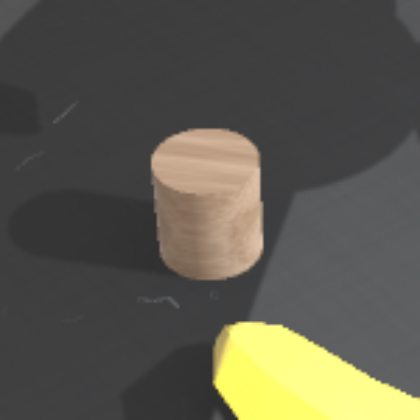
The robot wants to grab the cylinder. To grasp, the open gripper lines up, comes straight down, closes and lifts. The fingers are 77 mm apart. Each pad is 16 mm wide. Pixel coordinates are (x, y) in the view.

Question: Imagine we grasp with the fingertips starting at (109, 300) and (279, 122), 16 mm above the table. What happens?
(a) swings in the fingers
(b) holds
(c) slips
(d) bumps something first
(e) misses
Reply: b
